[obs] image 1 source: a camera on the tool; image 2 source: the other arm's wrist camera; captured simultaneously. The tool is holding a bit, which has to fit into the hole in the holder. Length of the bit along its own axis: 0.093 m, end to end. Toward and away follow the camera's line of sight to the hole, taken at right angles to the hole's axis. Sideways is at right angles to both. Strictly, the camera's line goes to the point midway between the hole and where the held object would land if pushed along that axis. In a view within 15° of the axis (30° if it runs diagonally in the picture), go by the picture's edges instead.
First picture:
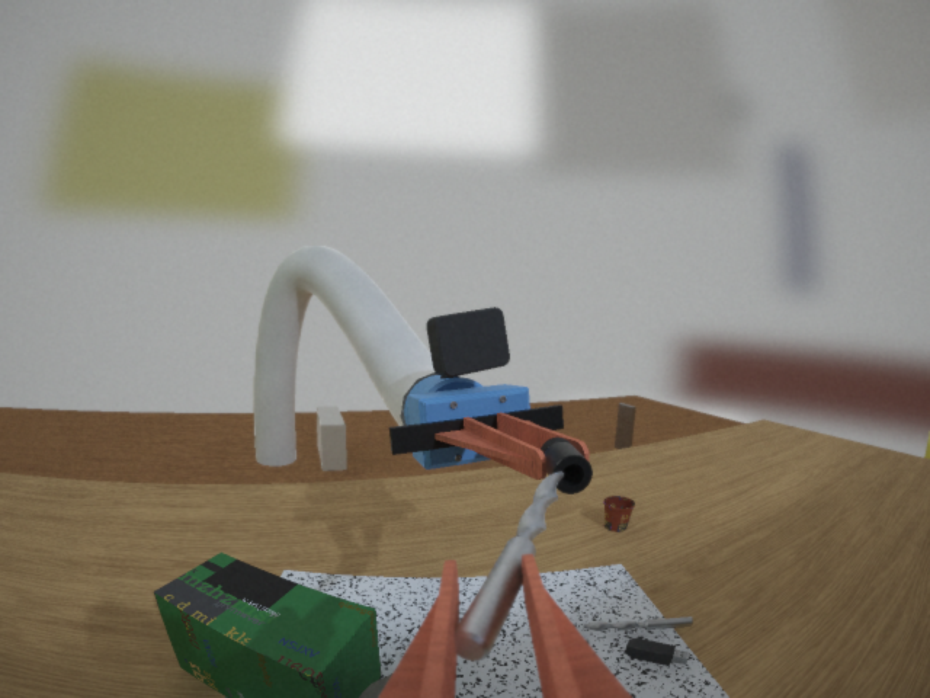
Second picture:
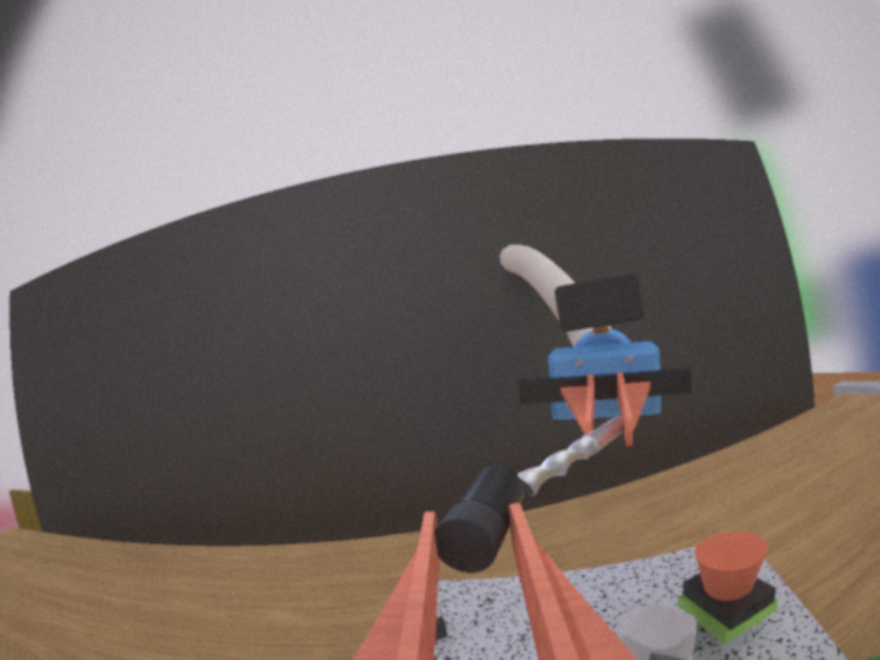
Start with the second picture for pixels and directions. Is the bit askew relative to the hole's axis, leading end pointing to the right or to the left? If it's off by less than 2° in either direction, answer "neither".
left

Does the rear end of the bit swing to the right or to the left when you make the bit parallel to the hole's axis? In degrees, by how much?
20° left

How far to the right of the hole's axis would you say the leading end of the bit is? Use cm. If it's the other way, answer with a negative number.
0.7

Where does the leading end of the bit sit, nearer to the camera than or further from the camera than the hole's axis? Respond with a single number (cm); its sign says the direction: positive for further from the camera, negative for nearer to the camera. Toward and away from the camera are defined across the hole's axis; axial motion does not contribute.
-0.3

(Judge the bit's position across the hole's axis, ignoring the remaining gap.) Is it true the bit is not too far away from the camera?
Yes

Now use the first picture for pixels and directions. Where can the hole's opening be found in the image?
[572, 475]

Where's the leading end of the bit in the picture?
[554, 478]

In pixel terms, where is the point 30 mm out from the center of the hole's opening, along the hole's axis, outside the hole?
[592, 500]

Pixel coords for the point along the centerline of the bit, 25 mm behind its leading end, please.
[541, 507]

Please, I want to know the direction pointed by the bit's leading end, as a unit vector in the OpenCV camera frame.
[0.36, -0.11, 0.93]

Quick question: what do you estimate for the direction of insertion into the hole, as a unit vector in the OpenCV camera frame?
[0.02, 0.00, 1.00]

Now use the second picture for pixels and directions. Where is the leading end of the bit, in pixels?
[523, 486]

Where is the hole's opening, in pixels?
[498, 488]

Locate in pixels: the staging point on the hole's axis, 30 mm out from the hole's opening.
[517, 454]

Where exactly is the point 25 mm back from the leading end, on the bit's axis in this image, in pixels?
[559, 464]

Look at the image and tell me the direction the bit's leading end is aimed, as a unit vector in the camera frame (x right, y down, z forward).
[-0.67, 0.02, -0.74]

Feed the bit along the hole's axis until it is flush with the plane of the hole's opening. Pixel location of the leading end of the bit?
[522, 488]

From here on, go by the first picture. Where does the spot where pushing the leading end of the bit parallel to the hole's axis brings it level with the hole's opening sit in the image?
[553, 477]

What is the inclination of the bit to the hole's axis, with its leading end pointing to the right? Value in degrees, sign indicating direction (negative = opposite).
20

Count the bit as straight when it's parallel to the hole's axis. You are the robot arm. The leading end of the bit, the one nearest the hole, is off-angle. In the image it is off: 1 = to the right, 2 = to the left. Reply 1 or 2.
1
